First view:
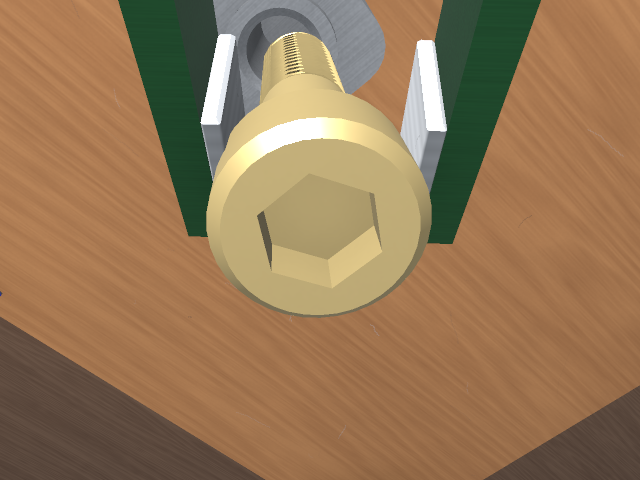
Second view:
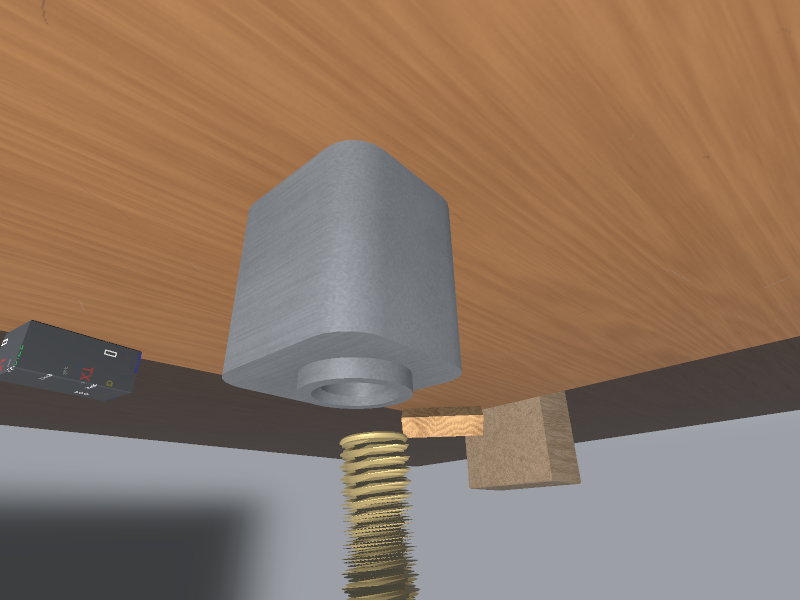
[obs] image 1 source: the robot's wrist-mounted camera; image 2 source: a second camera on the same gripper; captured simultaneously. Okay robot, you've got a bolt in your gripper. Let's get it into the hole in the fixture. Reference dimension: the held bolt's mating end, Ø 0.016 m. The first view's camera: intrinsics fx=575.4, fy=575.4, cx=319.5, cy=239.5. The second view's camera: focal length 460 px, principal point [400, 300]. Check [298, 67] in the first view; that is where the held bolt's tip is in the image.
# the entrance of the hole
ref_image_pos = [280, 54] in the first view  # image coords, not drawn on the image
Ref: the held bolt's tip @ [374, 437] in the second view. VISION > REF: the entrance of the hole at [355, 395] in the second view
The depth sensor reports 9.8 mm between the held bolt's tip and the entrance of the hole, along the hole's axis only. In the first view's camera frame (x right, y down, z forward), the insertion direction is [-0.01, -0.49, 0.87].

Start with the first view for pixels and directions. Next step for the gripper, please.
Tilt the bolt's back end 3 degrees to the left, pivoting on its tip. Move the bolt 4.5 mm to the left and 0.9 mm toward the top of the picture. Then push it straight in.
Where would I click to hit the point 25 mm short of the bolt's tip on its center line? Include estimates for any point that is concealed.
[302, 97]
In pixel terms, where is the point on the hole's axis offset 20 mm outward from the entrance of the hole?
[275, 74]
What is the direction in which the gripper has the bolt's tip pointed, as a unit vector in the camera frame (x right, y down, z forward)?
[-0.06, -0.49, 0.87]
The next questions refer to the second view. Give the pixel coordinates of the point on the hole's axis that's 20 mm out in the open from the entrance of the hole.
[352, 485]
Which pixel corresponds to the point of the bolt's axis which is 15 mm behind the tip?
[377, 509]
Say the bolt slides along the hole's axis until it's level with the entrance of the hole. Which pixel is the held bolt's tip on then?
[374, 395]
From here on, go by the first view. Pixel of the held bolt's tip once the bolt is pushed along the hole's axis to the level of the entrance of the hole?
[299, 57]
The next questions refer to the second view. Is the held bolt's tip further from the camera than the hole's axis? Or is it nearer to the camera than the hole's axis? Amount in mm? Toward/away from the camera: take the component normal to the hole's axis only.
0.4 mm further
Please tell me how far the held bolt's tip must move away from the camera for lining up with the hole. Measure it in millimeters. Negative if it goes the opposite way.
-0.4
